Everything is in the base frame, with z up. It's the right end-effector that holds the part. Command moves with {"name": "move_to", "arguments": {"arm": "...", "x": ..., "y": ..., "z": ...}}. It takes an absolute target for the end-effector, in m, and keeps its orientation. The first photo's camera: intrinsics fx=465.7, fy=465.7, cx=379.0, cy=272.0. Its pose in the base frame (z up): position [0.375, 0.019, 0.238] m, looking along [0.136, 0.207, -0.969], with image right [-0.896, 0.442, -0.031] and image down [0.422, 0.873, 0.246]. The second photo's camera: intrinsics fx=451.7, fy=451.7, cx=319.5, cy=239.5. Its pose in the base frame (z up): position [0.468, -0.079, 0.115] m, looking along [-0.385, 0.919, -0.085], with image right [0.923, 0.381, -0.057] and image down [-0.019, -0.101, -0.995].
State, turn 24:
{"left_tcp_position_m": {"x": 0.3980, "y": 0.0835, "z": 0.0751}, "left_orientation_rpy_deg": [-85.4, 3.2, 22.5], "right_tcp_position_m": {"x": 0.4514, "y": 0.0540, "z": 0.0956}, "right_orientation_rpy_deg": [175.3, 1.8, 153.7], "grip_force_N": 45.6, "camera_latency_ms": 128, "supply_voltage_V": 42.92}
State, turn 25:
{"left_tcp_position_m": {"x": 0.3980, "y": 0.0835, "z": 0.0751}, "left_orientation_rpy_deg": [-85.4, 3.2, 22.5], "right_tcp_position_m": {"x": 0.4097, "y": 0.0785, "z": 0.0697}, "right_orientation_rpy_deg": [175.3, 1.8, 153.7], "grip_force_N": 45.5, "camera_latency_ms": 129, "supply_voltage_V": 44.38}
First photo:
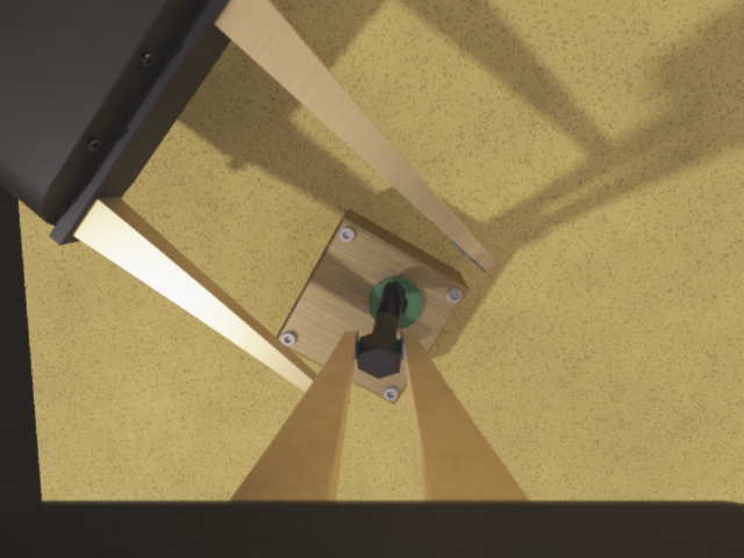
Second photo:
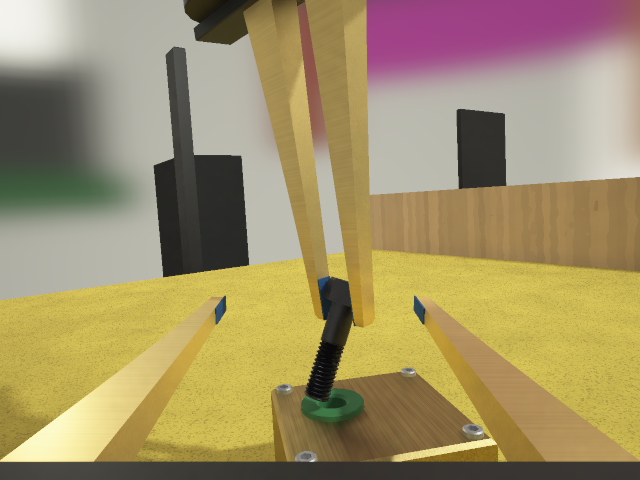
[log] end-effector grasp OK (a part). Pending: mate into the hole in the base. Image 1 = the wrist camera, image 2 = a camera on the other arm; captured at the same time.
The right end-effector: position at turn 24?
{"x": 0.4514, "y": 0.0540, "z": 0.0956}

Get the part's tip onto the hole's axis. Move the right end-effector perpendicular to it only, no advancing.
{"name": "move_to", "arguments": {"arm": "right", "x": 0.4129, "y": 0.0863, "z": 0.0697}}

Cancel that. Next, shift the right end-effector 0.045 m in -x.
{"name": "move_to", "arguments": {"arm": "right", "x": 0.3647, "y": 0.0785, "z": 0.0697}}
